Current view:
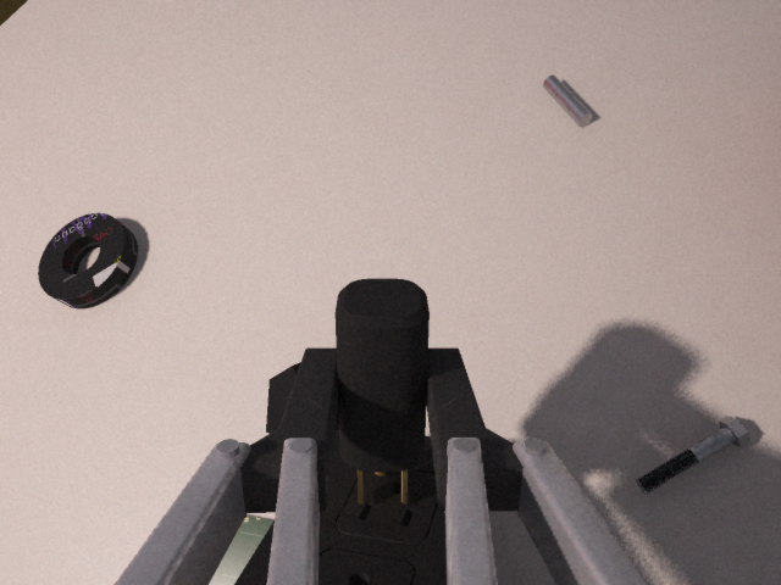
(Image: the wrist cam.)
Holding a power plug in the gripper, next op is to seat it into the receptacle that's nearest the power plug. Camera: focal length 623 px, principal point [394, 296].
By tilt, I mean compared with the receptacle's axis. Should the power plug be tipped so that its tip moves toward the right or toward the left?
Its tip should move toward the right.
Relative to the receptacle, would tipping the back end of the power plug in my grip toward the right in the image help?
No
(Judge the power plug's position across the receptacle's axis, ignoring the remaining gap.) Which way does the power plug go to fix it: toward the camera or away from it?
Toward the camera, 5.3 mm.
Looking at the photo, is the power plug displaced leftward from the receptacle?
Yes
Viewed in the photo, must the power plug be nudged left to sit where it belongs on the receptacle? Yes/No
No
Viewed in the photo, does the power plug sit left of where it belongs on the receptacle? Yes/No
Yes
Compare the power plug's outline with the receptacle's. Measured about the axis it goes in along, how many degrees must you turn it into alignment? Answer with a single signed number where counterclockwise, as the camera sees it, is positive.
-18 degrees
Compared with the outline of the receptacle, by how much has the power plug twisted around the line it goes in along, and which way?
Anticlockwise, 18°.
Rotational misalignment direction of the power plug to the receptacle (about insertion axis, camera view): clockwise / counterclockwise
counterclockwise
